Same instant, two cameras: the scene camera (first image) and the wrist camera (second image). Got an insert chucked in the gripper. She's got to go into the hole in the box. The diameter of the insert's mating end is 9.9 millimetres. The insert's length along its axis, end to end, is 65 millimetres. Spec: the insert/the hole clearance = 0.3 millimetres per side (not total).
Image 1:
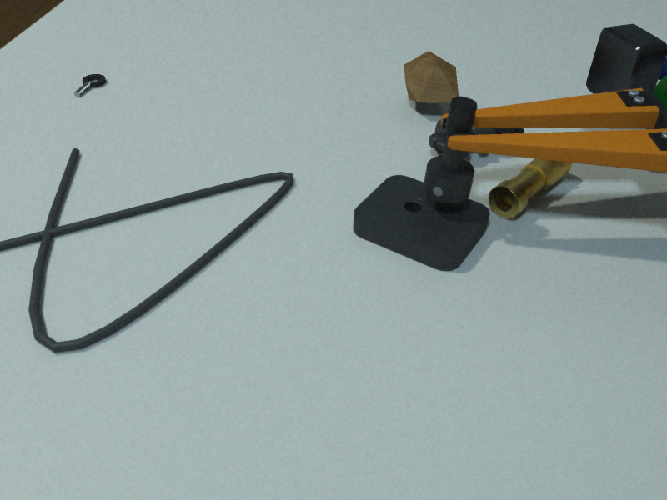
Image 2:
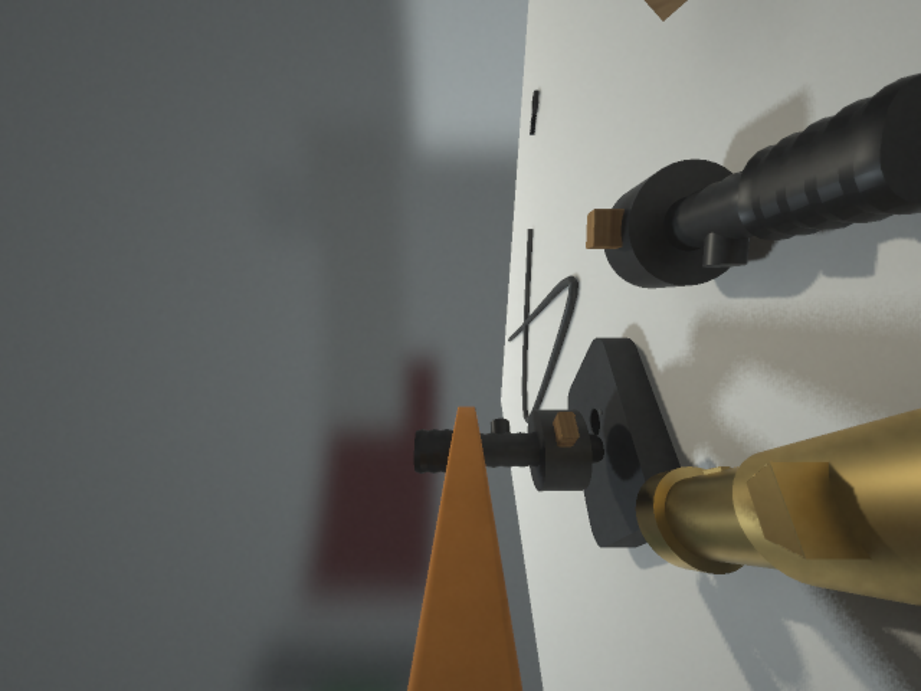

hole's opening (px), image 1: [413, 206]
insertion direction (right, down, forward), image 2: [1.00, 0.00, -0.01]

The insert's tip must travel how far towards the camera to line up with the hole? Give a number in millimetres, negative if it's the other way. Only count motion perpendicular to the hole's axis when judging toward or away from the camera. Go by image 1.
4.0

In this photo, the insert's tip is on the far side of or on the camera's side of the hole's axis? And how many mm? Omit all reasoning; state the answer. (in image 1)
far side, 4.0 mm
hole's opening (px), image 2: [594, 422]

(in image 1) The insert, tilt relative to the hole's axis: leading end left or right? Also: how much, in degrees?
left, 2°

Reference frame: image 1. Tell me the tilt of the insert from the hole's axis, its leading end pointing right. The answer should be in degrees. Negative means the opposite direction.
-2
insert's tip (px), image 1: [444, 200]

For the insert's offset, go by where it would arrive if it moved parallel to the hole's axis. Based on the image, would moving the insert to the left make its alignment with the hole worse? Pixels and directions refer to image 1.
No

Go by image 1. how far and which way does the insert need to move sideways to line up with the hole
17.6 mm left
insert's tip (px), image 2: [599, 448]
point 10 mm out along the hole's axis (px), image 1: [415, 192]
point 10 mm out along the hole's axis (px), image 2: [569, 422]
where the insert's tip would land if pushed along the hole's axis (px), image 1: [443, 206]
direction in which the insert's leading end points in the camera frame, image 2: [1.00, -0.01, 0.02]
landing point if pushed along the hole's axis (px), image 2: [612, 448]

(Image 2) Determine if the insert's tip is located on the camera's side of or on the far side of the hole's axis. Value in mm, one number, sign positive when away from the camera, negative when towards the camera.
-15.4
